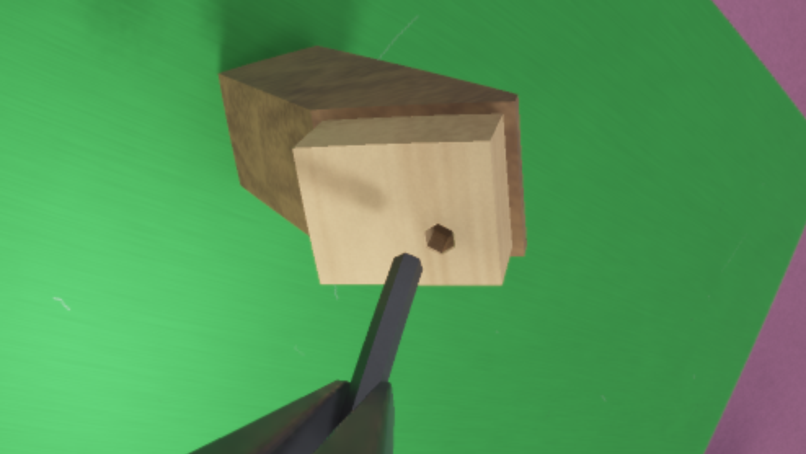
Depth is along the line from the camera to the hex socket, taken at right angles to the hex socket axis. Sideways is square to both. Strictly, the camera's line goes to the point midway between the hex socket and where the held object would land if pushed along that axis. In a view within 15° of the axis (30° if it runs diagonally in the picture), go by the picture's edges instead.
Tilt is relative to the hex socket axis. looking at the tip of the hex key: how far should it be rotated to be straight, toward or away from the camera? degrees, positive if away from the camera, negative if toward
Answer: +18°

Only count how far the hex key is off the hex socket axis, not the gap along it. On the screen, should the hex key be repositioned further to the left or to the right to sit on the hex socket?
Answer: It should be repositioned further to the right.

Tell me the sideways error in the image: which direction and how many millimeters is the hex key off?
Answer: Left, 4 mm

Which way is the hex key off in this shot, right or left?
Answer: It's off to the left.
